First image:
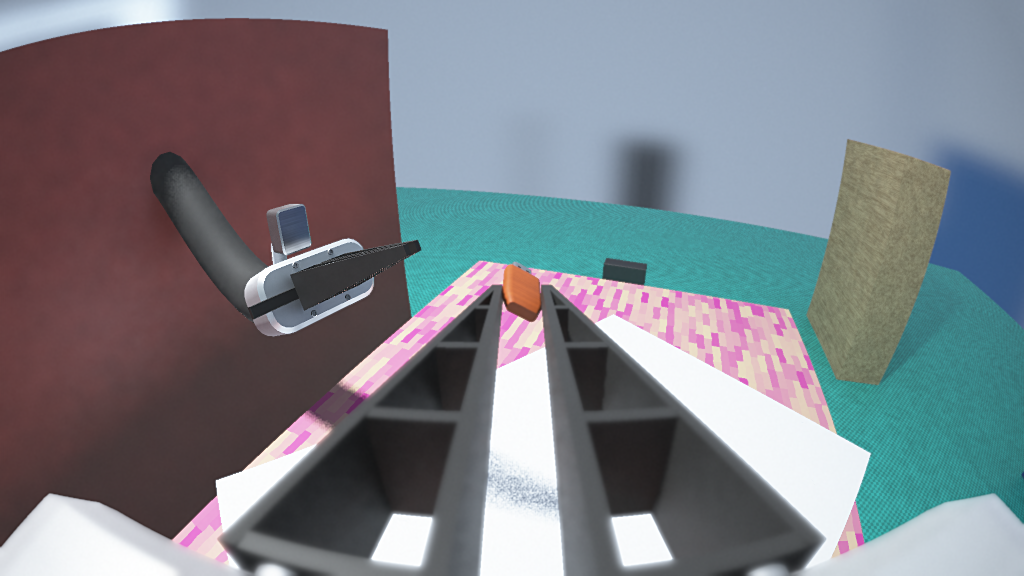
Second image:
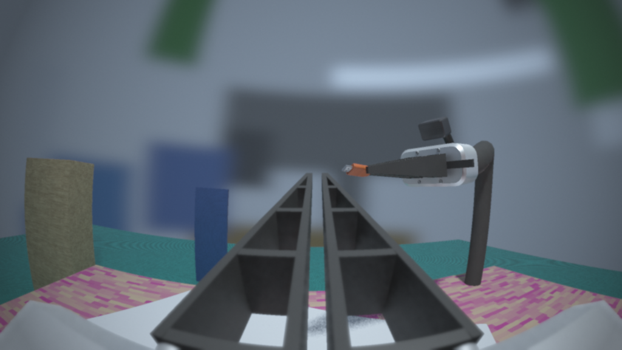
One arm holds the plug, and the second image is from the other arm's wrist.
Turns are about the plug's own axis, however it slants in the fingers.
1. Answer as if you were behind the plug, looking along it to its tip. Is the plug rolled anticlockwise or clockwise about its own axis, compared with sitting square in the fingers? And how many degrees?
31° clockwise
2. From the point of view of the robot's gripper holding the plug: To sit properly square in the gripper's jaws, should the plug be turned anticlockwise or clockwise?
Anticlockwise
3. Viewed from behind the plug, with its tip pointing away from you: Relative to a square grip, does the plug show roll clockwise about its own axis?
Yes
